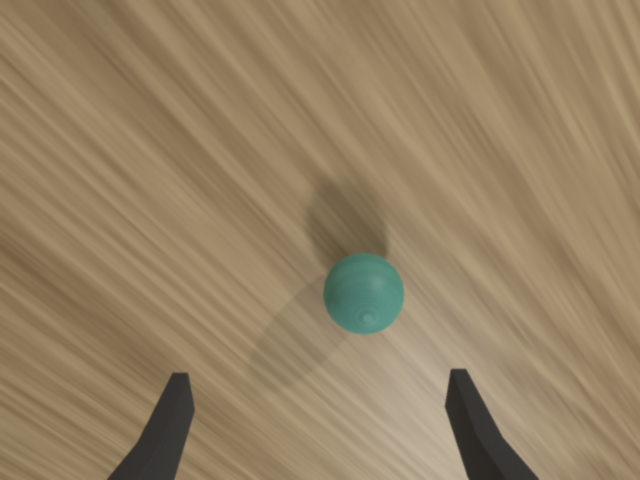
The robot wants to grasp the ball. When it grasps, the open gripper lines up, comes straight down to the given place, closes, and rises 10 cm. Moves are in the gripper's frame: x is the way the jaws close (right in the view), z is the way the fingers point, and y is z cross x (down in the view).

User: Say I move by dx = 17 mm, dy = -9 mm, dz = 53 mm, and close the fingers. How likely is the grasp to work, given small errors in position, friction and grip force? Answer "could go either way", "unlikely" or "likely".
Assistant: unlikely
